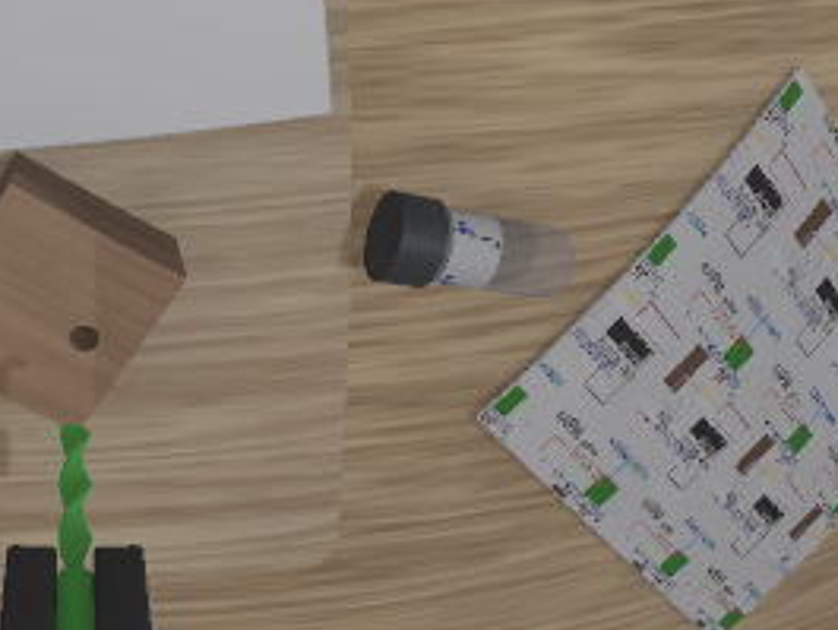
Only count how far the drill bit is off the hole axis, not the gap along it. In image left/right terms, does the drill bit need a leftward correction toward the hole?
No
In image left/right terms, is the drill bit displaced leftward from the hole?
Yes
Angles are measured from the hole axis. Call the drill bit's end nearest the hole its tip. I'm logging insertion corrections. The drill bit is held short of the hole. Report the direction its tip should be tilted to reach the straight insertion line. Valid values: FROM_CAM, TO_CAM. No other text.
FROM_CAM
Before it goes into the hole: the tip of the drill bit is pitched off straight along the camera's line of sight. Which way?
Toward the lens
